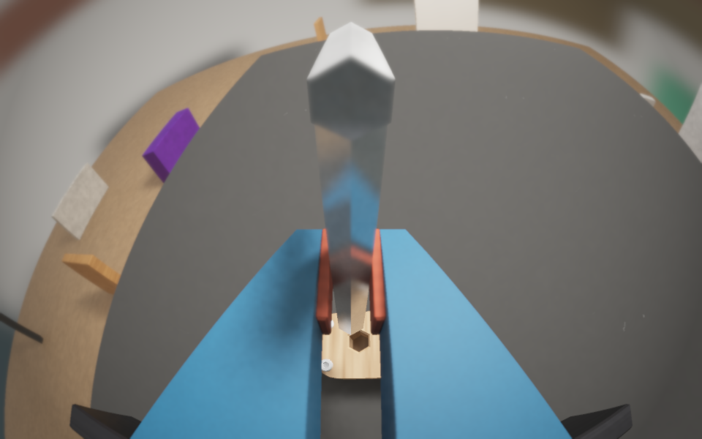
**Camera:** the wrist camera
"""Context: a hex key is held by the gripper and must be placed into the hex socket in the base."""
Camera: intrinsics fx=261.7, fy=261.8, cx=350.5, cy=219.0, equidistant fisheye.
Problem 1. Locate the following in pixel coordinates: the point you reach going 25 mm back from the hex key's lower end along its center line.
[351, 290]
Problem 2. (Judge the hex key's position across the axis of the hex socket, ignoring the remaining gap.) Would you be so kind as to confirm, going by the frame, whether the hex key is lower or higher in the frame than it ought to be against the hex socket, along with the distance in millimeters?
Higher, 1.8 mm
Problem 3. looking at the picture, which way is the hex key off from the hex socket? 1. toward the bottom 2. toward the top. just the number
2
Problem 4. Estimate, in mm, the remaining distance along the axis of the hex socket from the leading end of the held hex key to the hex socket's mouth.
Can't tell exactly from nearly end-on: about 20 to 32 mm. A side view would settle it.
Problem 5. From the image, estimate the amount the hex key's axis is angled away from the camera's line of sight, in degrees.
19
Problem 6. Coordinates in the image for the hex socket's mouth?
[358, 341]
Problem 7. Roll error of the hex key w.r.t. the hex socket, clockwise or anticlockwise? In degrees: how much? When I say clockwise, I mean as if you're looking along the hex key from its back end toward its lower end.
0 degrees
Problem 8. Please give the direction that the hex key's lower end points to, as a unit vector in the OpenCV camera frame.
[0.00, 0.66, 0.75]
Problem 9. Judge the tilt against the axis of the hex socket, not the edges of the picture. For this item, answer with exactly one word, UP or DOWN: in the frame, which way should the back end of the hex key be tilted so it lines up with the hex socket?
DOWN
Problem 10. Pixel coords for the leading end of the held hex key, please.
[351, 322]
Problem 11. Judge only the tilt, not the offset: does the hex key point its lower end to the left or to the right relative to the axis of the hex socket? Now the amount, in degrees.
9 degrees left
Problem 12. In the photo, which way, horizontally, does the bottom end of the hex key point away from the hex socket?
Left
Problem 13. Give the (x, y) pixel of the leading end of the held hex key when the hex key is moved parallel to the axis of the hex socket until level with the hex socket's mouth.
[360, 336]
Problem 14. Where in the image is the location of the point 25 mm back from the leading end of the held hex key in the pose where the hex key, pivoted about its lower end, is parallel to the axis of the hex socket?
[334, 298]
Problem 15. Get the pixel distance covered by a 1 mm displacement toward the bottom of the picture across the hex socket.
2.3
